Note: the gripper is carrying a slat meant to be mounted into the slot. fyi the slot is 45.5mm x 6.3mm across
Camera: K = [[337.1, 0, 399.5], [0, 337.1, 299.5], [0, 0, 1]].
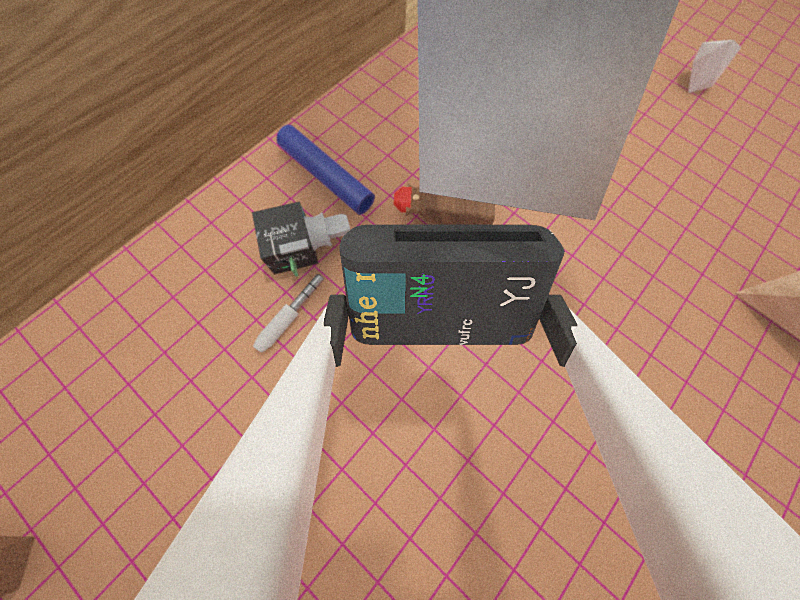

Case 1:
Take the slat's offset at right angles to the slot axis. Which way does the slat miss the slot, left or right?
right
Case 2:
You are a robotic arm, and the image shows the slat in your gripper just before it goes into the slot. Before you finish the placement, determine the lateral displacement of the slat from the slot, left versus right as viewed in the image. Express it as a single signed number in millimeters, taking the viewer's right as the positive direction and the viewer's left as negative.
+7 mm
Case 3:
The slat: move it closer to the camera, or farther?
Farther
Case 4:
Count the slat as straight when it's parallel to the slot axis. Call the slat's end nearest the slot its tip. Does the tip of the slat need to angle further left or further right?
Further left
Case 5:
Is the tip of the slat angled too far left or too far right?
Too far right
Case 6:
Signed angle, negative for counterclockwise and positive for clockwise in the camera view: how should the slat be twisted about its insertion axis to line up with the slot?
-26°
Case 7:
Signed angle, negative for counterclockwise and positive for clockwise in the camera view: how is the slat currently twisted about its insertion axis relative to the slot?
26°
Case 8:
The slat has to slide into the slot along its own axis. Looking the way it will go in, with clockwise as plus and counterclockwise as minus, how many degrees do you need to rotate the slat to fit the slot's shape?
-26°
